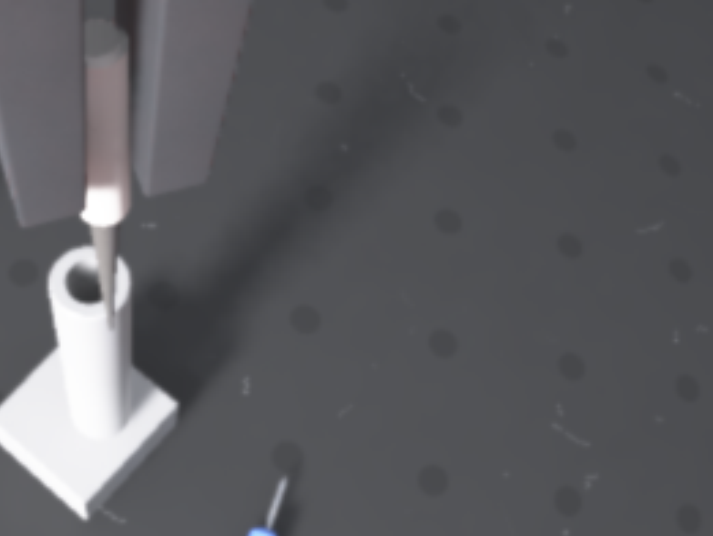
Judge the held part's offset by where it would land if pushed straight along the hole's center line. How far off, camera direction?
14.8 mm too close to the camera.
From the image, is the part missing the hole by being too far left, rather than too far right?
No
